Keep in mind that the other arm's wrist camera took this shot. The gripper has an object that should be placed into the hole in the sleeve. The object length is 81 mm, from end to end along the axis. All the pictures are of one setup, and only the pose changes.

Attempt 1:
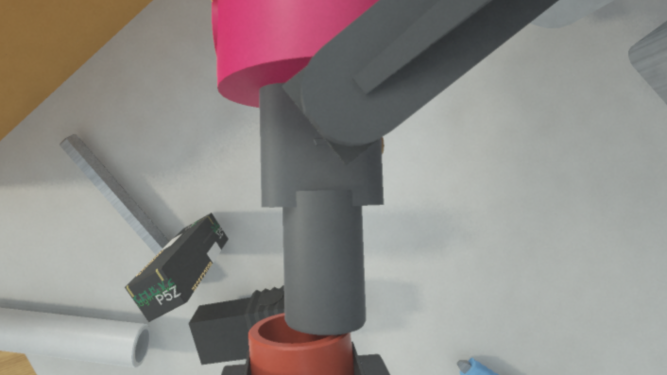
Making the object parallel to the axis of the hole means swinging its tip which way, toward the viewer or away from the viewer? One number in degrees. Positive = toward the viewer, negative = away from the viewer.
-2

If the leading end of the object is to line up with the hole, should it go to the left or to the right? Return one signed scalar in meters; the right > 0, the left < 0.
-0.0053

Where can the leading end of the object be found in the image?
[325, 321]

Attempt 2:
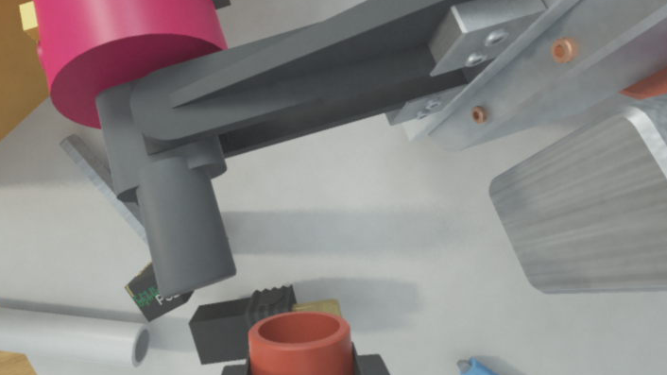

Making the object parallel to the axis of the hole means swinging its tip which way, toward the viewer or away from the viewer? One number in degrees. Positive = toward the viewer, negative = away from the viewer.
-15

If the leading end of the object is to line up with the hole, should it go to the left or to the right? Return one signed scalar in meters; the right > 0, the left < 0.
0.0190

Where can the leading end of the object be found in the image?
[200, 286]

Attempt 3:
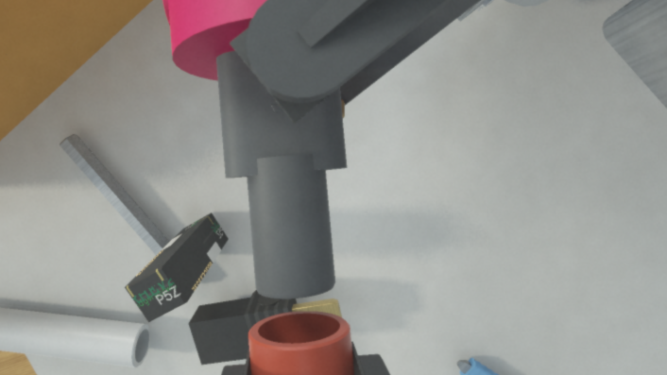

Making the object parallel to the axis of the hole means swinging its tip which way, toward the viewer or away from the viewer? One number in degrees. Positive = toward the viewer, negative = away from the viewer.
0

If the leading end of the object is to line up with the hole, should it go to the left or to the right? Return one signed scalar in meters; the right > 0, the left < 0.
0.0000

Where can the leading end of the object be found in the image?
[295, 287]

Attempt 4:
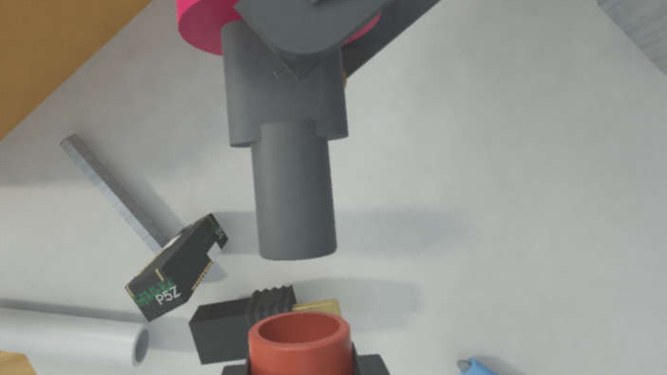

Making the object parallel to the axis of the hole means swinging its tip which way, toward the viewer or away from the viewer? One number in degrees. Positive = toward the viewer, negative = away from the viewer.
0

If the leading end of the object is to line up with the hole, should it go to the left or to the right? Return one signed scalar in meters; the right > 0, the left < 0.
-0.0011

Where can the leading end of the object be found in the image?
[298, 253]

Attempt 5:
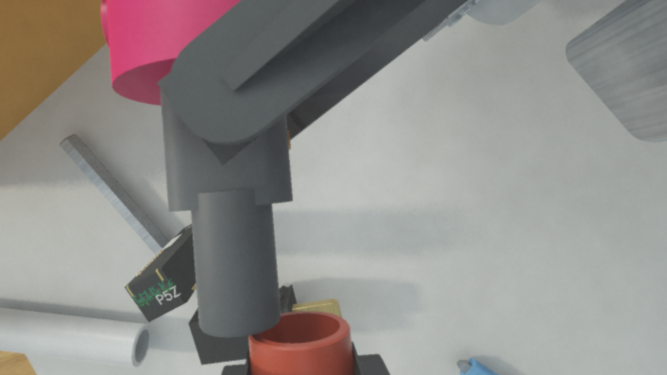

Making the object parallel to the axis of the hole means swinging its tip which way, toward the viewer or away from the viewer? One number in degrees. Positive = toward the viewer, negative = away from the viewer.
0

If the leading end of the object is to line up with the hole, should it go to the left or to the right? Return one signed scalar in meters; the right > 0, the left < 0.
0.0113

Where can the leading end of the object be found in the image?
[240, 322]

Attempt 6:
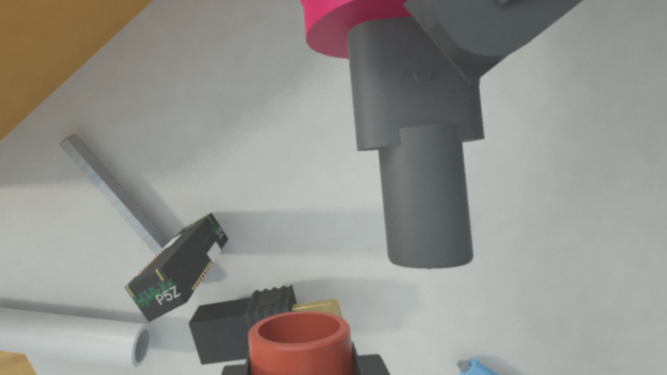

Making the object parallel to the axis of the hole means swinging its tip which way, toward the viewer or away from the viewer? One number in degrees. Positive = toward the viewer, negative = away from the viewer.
1

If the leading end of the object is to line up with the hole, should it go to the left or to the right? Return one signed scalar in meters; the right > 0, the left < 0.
-0.0265

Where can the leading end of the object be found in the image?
[429, 259]

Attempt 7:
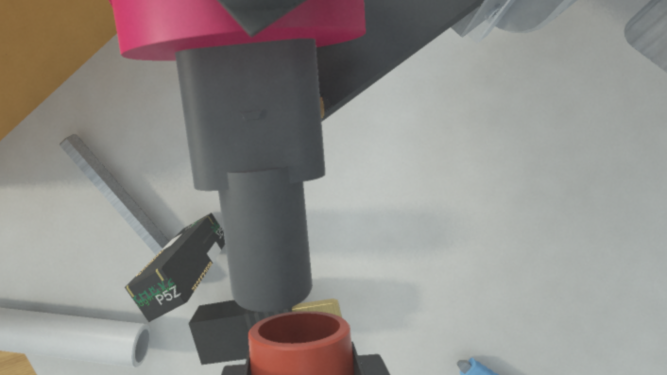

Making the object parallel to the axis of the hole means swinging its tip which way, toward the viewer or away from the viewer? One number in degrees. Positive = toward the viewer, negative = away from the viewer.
14

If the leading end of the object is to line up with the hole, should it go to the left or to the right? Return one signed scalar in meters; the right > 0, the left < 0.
0.0046

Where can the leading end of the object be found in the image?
[272, 290]

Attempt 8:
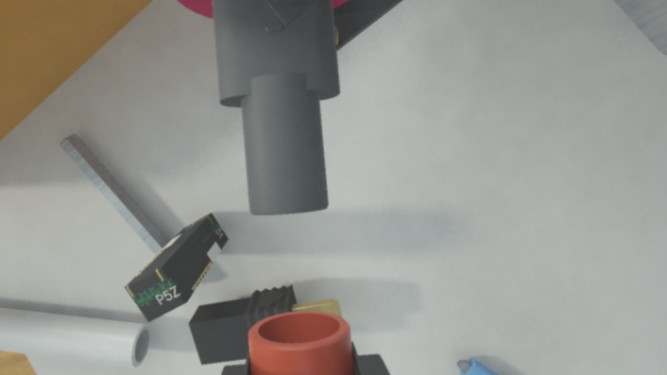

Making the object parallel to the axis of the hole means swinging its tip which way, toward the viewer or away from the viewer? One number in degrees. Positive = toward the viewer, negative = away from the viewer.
0

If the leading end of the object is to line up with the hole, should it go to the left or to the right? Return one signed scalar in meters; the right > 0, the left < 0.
0.0000

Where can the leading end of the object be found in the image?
[289, 211]
